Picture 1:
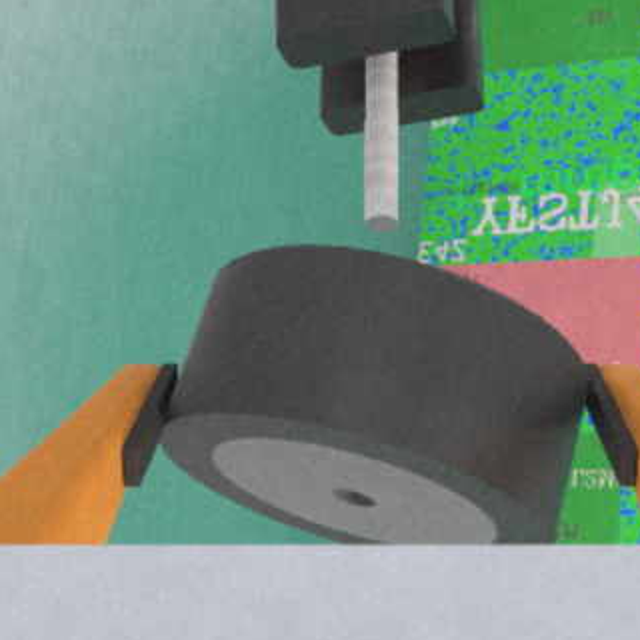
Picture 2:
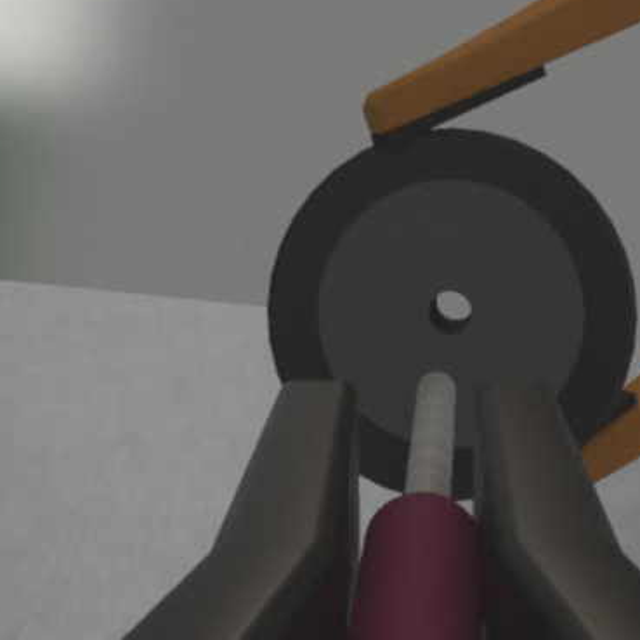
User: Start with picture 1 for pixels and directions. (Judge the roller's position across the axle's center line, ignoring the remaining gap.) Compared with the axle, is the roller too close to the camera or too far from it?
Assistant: Too close
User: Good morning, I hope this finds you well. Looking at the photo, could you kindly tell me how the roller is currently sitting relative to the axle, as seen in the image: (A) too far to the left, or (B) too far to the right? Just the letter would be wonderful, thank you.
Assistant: B
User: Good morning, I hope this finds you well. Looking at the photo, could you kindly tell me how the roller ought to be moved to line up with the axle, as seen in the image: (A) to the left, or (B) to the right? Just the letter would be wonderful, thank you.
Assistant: A
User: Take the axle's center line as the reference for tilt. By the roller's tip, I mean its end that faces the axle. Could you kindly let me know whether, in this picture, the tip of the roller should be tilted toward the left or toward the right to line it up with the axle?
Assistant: The tip should be tilted toward the left.
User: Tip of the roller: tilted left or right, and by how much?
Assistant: Right by 15°
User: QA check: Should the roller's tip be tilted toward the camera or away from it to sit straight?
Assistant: The tip should be tilted 3° away from the camera.
